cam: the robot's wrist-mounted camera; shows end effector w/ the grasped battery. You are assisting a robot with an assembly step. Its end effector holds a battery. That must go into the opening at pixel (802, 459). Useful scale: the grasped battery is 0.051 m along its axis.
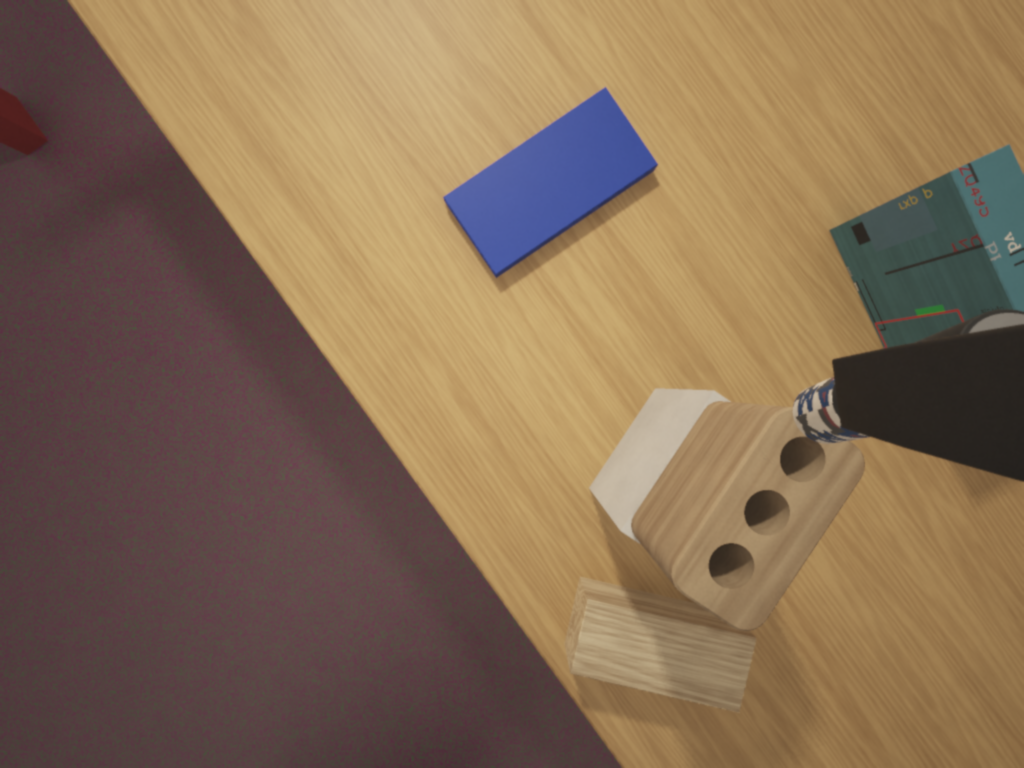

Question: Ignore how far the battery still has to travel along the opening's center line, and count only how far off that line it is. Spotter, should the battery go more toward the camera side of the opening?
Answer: No

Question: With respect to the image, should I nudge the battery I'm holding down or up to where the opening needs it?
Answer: down

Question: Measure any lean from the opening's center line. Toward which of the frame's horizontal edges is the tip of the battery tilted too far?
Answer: Toward the bottom edge

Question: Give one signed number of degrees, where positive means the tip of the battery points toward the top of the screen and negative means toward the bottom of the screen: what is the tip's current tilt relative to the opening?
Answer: -11

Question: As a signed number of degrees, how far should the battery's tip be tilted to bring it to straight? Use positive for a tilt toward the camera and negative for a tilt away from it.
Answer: +10°
